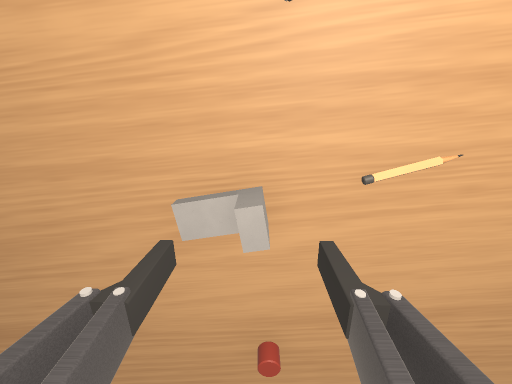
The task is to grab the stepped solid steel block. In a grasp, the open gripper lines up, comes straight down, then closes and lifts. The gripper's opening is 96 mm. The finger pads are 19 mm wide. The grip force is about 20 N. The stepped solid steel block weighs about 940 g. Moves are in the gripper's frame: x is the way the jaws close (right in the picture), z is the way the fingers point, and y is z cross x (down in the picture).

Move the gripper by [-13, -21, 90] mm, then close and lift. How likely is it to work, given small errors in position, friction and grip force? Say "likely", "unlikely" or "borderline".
unlikely
